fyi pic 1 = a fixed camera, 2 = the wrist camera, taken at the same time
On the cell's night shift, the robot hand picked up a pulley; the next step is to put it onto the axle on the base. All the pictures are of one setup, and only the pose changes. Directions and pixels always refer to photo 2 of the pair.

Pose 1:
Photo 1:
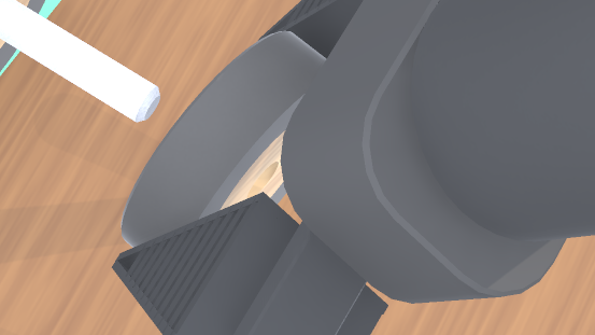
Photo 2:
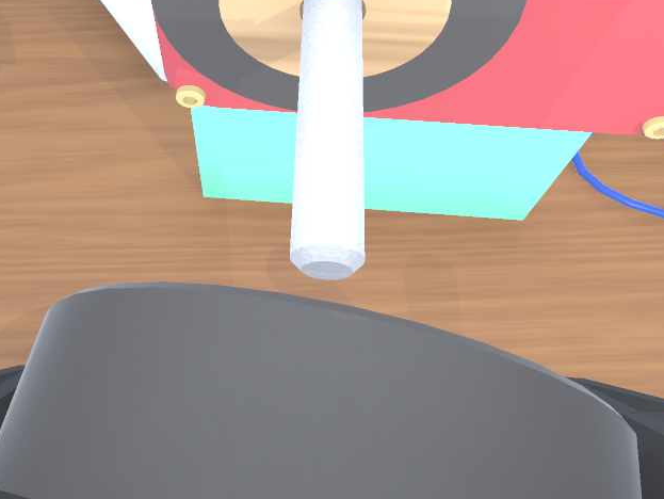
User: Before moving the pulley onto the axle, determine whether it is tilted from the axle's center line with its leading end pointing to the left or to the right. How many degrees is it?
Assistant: right, 8°
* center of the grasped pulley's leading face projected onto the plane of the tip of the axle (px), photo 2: x=321, y=256
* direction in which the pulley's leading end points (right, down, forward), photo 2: [0.22, -0.81, 0.54]

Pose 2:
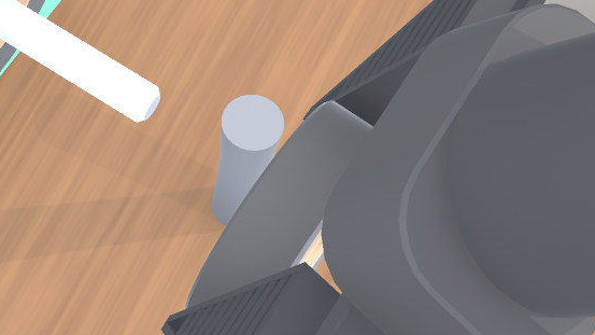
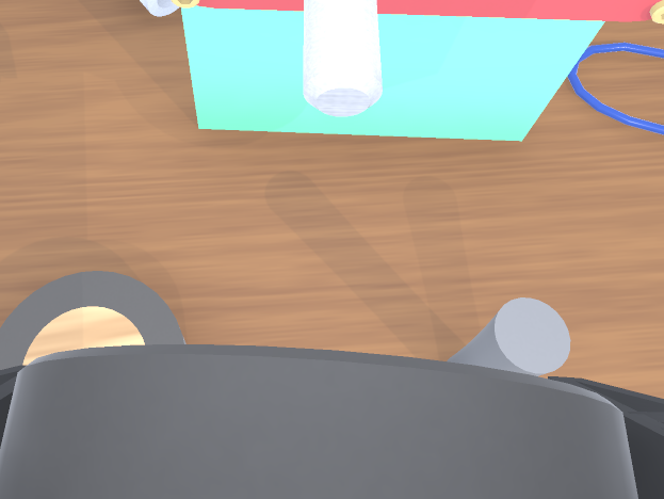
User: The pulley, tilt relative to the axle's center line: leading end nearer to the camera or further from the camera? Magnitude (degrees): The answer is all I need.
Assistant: nearer, 2°
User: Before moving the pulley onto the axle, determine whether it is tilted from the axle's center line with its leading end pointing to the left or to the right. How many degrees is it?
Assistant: right, 2°
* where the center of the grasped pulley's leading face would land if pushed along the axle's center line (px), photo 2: x=308, y=140
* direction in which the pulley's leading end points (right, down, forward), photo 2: [0.07, -0.87, 0.48]

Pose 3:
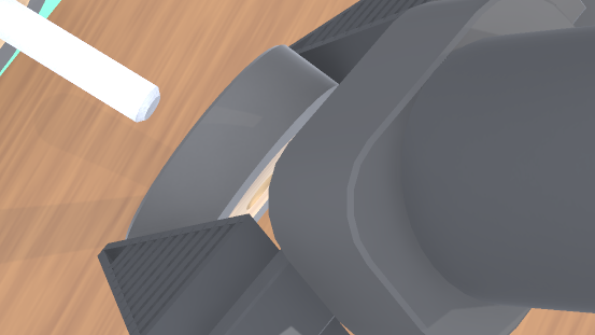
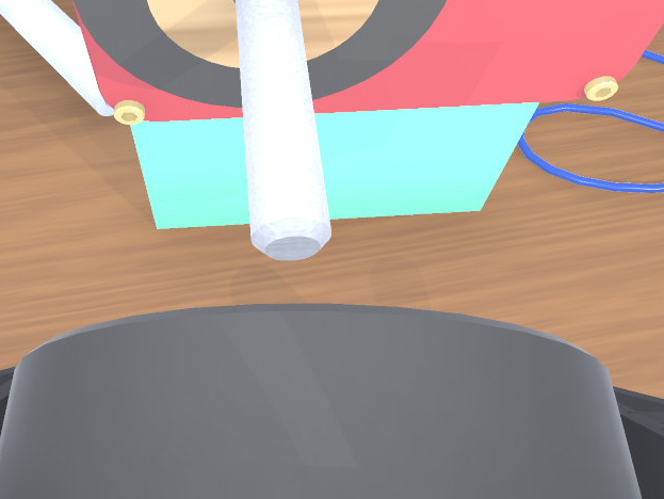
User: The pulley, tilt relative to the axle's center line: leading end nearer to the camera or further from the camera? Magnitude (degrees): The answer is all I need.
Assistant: nearer, 3°
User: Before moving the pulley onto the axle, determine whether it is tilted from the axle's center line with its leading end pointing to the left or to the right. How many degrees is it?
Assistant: right, 5°
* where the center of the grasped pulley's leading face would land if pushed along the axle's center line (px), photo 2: x=290, y=263
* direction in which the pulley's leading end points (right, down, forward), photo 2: [0.02, -0.83, 0.55]

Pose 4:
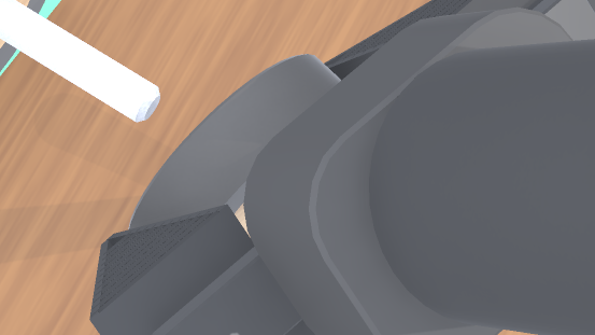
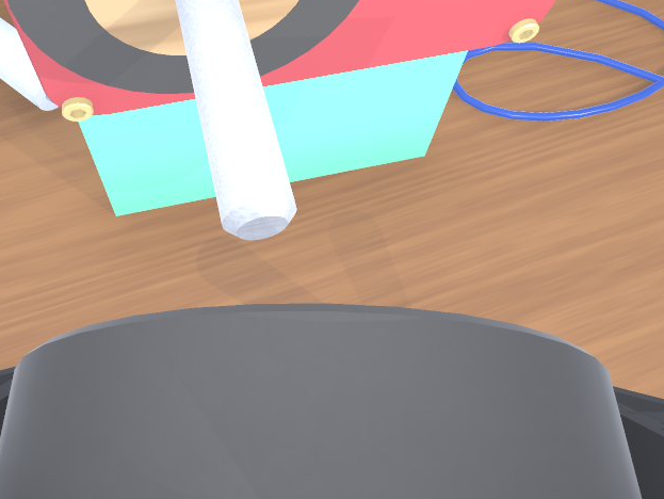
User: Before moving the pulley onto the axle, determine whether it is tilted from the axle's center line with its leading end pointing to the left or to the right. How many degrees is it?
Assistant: right, 14°
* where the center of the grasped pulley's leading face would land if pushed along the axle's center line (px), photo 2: x=264, y=229
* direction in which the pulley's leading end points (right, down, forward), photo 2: [0.02, -0.83, 0.55]

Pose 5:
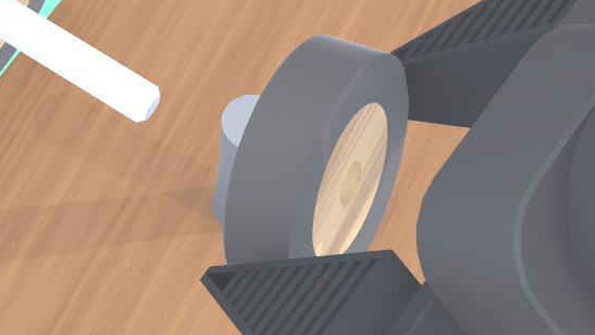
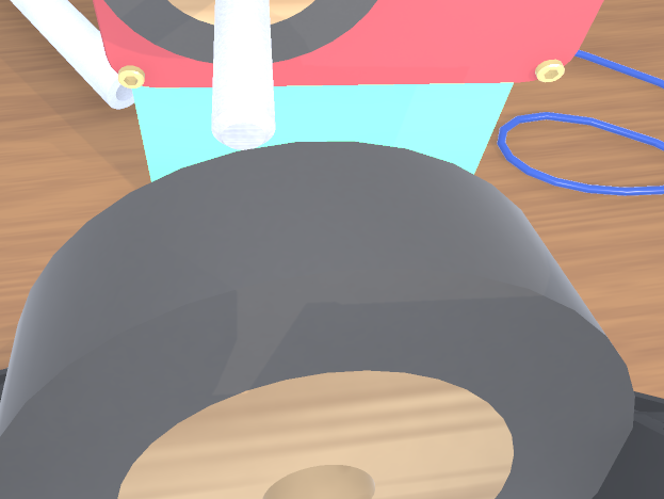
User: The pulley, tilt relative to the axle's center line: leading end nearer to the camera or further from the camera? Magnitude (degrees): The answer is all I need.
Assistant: further, 16°
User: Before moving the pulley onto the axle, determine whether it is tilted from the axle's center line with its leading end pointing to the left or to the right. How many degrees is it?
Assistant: left, 6°
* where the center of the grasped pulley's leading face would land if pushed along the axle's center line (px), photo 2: x=278, y=130
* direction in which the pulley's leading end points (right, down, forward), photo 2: [-0.11, -0.54, 0.83]

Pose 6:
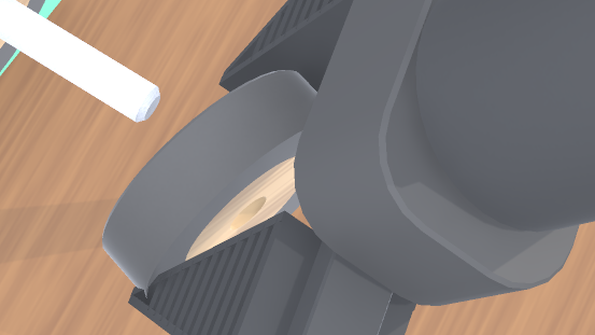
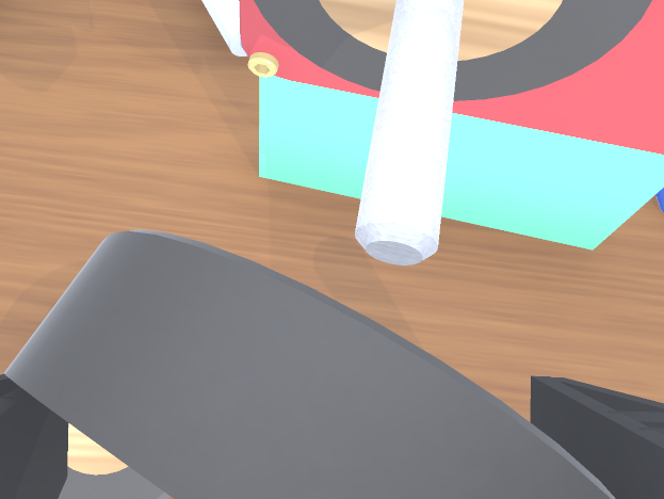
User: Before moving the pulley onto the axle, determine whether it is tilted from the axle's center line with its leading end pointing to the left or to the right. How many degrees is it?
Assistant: right, 16°
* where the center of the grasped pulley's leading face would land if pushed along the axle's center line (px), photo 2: x=358, y=257
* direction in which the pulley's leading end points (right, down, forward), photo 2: [0.51, -0.73, 0.46]
